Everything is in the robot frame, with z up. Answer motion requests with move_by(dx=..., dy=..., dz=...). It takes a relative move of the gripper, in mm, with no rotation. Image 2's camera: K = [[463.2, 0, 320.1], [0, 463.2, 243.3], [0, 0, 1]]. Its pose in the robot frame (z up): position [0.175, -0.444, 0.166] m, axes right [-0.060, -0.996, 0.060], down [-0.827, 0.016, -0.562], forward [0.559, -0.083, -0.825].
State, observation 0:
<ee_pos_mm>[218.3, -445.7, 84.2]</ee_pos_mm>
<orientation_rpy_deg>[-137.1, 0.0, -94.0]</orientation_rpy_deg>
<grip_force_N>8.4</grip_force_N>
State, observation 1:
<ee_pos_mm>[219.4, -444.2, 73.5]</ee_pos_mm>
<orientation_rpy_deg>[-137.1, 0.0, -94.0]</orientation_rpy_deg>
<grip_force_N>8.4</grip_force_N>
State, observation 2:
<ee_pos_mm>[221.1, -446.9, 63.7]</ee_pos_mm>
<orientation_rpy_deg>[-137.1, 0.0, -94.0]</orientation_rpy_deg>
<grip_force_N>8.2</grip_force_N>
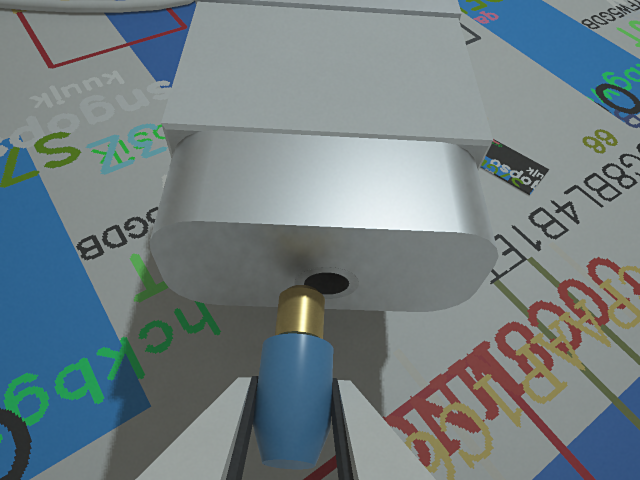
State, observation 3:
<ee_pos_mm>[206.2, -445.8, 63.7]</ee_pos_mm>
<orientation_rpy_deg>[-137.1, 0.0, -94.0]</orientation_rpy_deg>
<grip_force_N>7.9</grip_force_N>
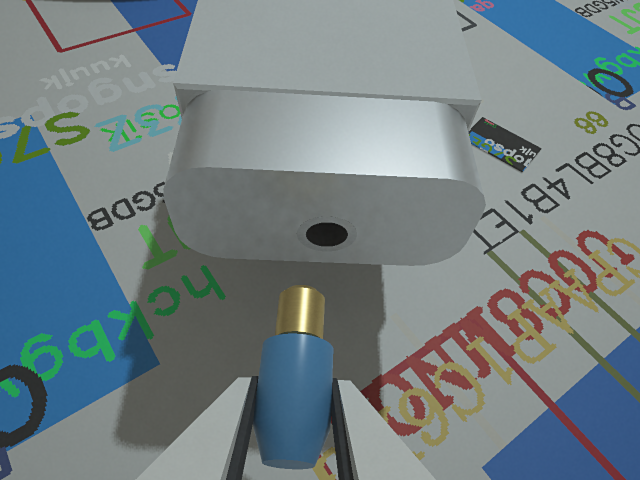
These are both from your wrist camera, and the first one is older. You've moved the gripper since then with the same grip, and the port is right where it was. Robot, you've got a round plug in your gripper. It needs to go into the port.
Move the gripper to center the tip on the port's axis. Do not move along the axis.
move_by(dx=-0.4, dy=-5.9, dz=-1.9)
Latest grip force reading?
7.9 N
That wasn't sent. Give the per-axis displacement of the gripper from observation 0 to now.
[-12.1, -0.1, -20.5]
